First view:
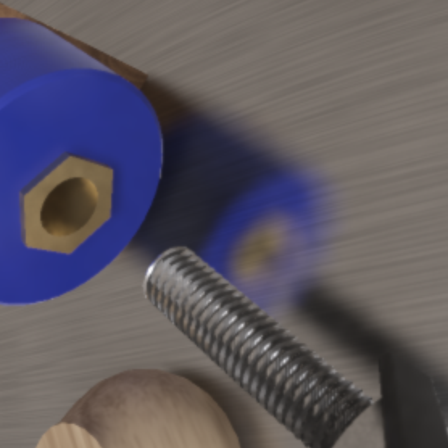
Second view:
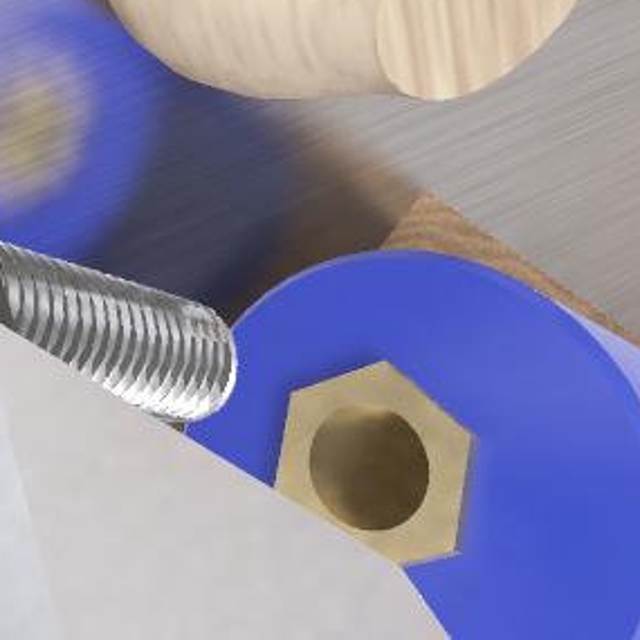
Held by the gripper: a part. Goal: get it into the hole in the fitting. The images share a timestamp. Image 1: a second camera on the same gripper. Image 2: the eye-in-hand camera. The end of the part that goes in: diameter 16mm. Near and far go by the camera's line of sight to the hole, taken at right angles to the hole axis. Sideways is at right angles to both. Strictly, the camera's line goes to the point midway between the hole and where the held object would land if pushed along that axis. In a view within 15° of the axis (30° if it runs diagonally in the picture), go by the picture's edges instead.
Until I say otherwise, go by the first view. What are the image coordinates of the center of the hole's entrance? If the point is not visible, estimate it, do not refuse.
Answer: (69, 207)
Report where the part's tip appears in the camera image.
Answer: (168, 274)
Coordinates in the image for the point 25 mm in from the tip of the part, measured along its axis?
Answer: (234, 333)
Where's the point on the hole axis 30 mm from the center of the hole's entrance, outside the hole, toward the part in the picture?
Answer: (134, 271)
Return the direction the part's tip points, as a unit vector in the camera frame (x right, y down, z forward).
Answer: [-0.72, -0.54, 0.43]
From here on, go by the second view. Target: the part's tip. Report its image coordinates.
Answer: (186, 362)
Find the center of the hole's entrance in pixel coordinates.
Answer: (366, 466)
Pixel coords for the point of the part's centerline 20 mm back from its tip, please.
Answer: (95, 338)
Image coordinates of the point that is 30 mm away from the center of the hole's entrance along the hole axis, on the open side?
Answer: (247, 428)
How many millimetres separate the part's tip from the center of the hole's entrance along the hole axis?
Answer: 28.8 mm
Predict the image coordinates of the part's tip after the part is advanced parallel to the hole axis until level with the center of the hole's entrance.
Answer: (299, 401)
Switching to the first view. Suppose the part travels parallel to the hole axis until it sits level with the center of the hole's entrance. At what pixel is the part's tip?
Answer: (105, 215)
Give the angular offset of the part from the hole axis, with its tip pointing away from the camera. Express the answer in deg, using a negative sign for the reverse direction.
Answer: 3
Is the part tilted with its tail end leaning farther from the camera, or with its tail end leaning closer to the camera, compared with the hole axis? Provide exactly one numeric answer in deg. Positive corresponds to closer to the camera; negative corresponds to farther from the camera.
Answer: 3
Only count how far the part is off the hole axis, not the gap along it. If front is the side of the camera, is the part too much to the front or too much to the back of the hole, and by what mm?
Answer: Too much to the back, 11.7 mm.
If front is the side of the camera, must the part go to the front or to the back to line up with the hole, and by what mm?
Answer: To the front, 11.7 mm.
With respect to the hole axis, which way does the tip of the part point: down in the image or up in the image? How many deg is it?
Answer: 0 degrees
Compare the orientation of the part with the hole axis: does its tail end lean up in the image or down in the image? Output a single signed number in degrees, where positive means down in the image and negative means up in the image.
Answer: 0
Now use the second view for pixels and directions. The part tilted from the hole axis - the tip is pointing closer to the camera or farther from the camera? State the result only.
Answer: farther
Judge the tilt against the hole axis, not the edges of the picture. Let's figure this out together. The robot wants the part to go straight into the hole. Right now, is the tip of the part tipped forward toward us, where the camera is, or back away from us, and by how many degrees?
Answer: Back away from us, 2 degrees.
